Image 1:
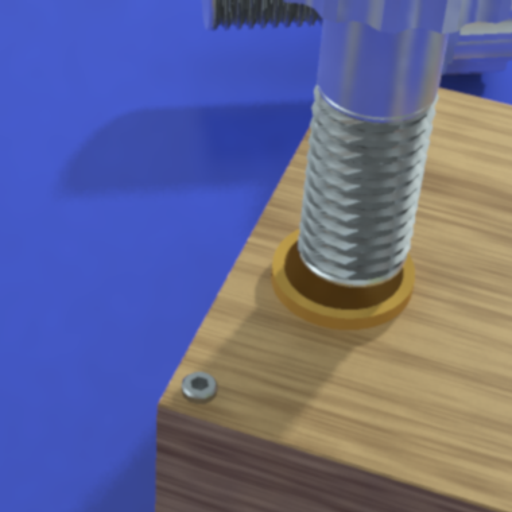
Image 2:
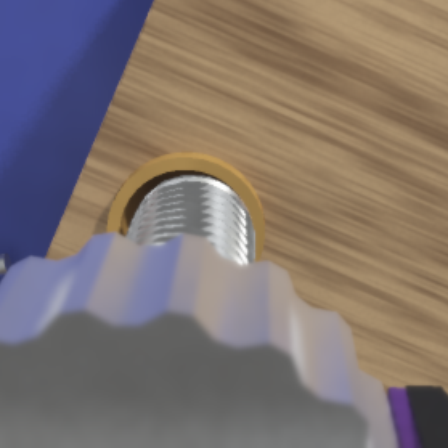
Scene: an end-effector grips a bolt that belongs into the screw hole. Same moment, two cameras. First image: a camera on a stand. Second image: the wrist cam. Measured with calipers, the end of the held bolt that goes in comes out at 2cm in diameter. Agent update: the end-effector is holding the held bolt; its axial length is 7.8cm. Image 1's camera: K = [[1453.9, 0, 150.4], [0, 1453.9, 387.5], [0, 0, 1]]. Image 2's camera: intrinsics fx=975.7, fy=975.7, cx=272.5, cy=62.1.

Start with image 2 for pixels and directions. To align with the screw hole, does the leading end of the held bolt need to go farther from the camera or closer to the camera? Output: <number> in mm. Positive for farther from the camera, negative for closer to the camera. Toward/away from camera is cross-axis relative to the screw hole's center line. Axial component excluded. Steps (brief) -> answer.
Image 2: tip at [193, 232], screw hole at [185, 233]
Image 1: tip at [352, 252], screw hole at [343, 268]
Let g be the gap along the axis, d the offset away from image 2's camera, and s the offset to the right in image 2
s ≈ 1.2 mm
In image 2 it looks -0.4 mm out along the axis: 0.37 g + 0.93 d - 0.01 s = -0.4
In image 1 it looks 3.0 mm out along the axis: 0.74 g - 0.67 d + 0.01 s = 3.0
Solving: g = 2.7 mm, d = -1.5 mm
So: +1.5
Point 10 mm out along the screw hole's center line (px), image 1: [349, 226]
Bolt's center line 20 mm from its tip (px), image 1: [365, 164]
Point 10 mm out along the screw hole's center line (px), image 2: [180, 257]
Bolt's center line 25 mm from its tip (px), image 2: [180, 299]
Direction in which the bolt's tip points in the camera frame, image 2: [-0.01, -0.19, 0.98]
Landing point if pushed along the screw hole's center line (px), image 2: [194, 226]
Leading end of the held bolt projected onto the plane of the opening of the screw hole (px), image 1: [350, 263]
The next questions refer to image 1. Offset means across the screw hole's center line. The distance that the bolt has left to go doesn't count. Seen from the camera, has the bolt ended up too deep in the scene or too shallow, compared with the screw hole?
Too deep
